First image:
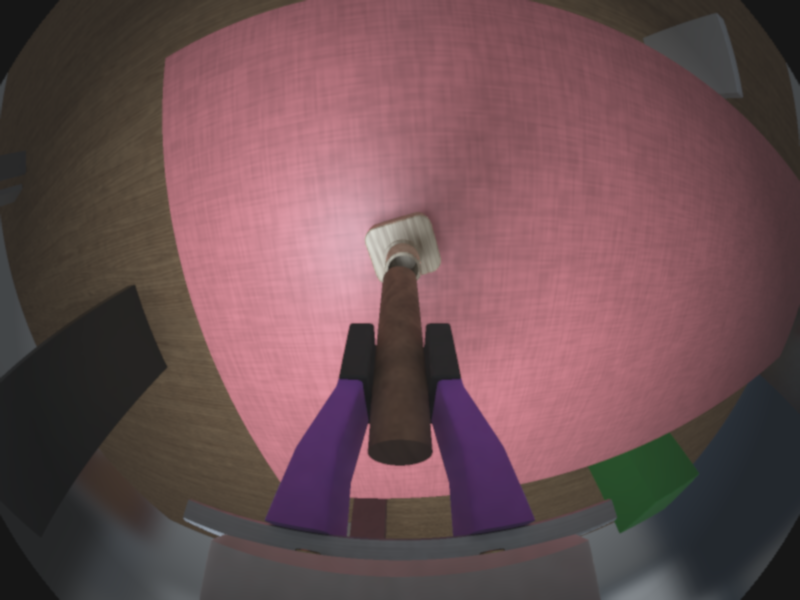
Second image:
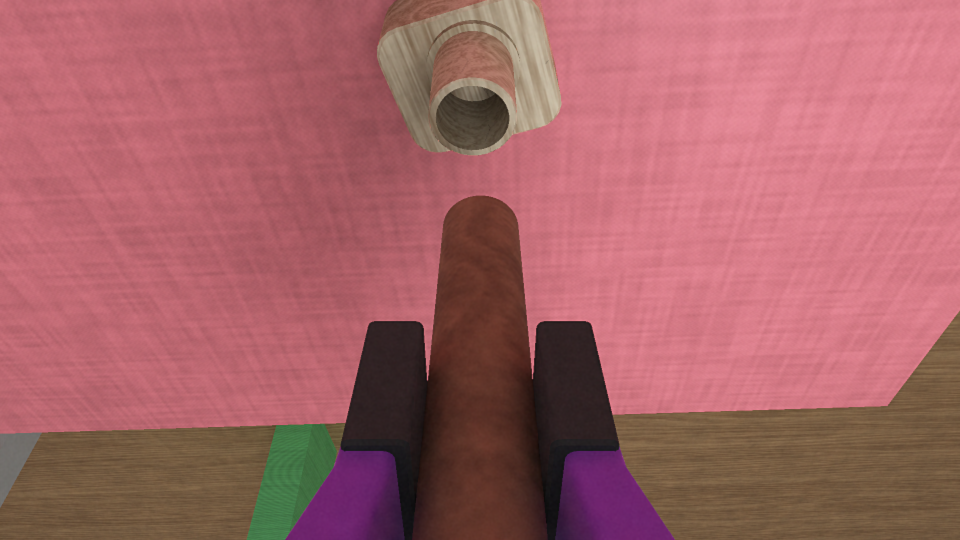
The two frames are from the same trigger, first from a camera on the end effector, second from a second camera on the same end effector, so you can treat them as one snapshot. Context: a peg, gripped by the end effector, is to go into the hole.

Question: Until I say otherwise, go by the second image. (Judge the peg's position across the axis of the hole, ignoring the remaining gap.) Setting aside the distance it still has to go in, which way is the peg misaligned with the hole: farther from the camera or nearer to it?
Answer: Farther
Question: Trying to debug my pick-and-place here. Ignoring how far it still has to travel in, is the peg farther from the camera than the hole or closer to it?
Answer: Farther
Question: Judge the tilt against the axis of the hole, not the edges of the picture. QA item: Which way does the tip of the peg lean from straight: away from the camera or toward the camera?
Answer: The tip leans 10° away from the camera.
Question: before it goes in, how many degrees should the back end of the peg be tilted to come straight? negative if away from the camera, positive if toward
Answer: -10°
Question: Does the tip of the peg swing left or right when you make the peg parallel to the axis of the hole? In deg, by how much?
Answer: 0 degrees
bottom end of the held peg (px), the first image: (399, 281)
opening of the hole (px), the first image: (403, 270)
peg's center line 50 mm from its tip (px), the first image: (399, 355)
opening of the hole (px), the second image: (472, 119)
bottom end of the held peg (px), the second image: (480, 228)
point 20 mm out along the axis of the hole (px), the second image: (471, 165)
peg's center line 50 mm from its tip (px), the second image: (480, 396)
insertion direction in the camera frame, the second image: [0.00, -0.71, 0.70]
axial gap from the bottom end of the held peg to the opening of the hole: 35.8 mm
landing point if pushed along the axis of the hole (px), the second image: (480, 138)
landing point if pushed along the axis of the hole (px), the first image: (399, 261)
